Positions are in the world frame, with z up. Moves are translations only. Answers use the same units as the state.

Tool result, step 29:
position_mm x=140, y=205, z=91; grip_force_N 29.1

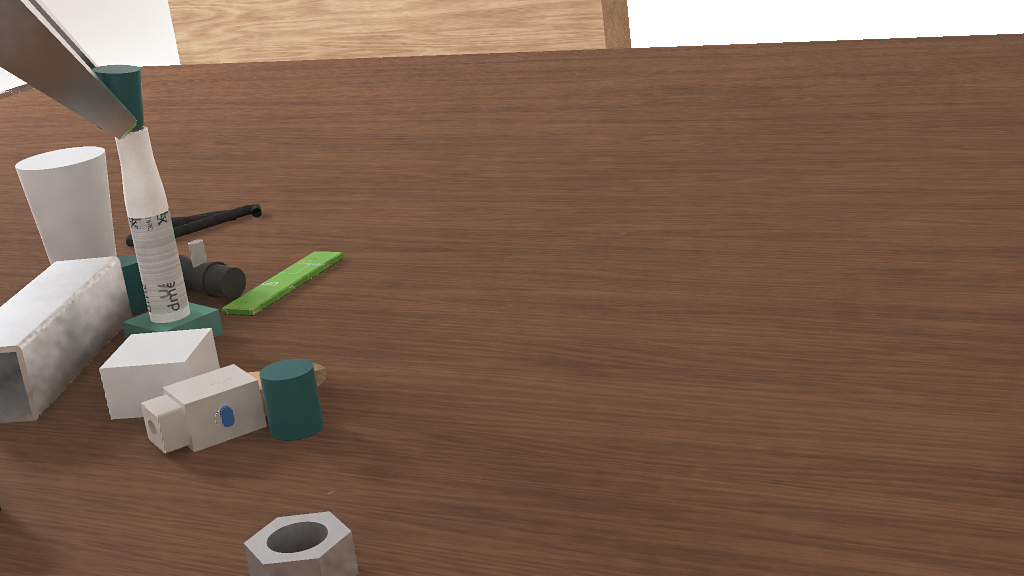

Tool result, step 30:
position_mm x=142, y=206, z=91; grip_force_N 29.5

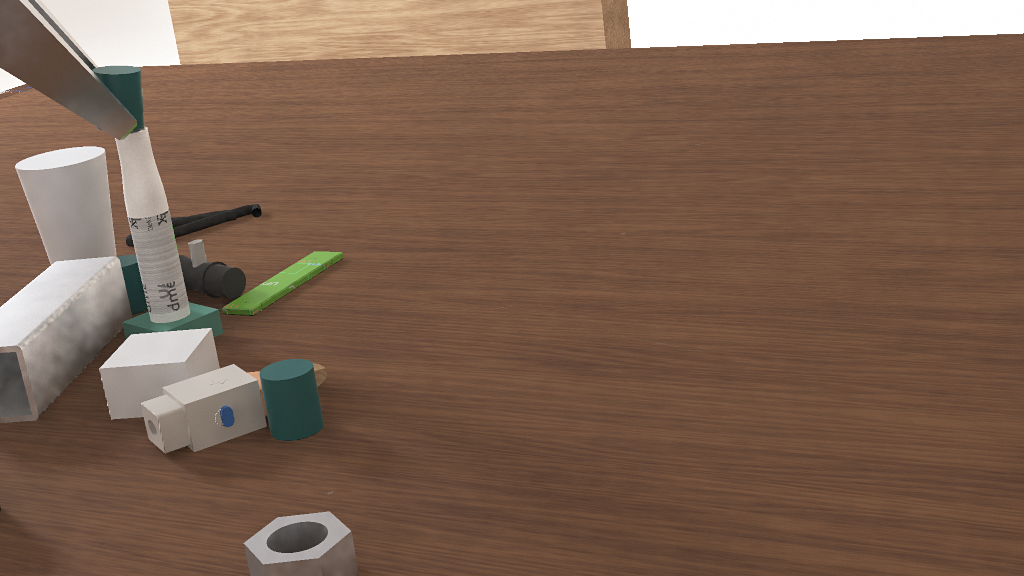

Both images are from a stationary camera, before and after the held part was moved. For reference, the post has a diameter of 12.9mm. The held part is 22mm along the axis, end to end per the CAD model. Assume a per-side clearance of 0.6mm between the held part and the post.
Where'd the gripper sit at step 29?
x=140, y=205, z=91
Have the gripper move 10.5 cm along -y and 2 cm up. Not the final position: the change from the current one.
x=0, y=-105, z=20
